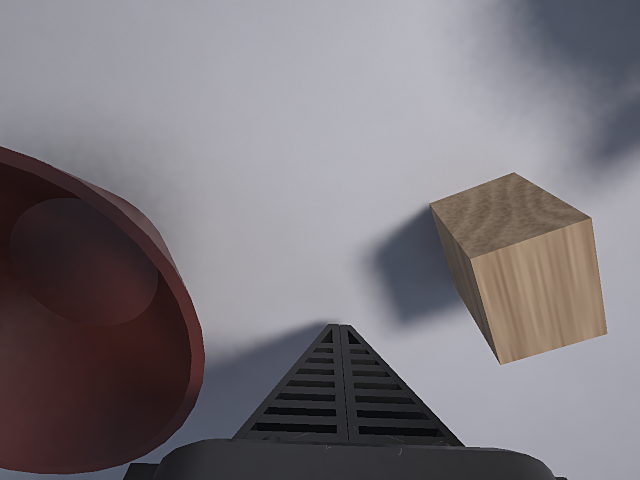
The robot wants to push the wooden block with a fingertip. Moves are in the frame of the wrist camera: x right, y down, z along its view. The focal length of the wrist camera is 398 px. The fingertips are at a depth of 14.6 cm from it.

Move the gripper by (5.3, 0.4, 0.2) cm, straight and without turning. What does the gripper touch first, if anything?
Nothing

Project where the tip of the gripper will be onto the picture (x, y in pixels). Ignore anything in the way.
(482, 341)

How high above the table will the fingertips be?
0.6 cm

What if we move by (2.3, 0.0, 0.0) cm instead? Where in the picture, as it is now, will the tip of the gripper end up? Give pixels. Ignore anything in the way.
(402, 331)
